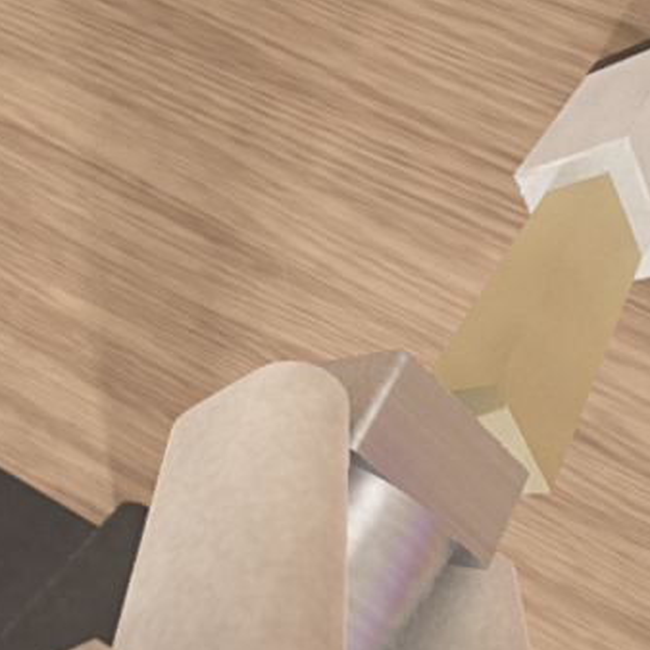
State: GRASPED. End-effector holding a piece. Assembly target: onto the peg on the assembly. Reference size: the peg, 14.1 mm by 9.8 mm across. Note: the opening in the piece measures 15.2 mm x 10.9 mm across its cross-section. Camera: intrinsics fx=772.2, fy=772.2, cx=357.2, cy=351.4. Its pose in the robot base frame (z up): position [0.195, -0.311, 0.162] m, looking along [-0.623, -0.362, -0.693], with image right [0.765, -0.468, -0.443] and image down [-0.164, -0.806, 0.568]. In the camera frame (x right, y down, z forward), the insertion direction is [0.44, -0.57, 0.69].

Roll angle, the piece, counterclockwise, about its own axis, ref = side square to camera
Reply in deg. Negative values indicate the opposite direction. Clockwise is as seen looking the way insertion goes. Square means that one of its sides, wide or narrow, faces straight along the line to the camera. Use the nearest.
-34.0
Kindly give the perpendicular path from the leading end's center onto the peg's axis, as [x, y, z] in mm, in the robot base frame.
[-0.6, -9.3, 0.0]
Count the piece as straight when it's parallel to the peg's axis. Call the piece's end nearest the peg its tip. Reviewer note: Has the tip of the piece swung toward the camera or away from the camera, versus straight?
The tip has swung 18.4° toward the camera.
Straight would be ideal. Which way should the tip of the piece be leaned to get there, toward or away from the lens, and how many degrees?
Away from the lens, 18.4°
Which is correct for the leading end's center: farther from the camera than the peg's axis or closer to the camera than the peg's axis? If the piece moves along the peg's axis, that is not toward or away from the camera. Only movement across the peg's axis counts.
Closer
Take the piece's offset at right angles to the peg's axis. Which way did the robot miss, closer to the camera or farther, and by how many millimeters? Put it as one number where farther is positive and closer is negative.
-6.7 mm
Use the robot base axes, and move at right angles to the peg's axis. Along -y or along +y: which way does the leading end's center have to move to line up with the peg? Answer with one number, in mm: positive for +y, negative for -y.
-9.3
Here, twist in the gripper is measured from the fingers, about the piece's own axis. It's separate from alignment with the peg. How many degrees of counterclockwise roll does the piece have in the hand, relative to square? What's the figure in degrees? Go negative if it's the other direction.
7.1
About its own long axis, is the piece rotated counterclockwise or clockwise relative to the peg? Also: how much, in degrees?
Counterclockwise, 7.1 degrees
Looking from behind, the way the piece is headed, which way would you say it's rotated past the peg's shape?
Counterclockwise.
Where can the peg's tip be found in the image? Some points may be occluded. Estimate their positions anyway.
(481, 444)
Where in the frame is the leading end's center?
(420, 416)
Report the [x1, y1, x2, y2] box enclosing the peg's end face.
[413, 383, 551, 497]
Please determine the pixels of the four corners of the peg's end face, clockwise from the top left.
(413, 396), (495, 383), (551, 492), (469, 497)
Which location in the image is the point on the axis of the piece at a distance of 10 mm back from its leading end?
(370, 509)
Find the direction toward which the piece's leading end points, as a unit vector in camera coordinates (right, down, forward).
[0.46, -0.77, 0.44]
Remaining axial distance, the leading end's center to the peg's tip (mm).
7.0 mm
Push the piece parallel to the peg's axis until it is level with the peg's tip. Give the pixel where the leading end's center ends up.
(447, 371)
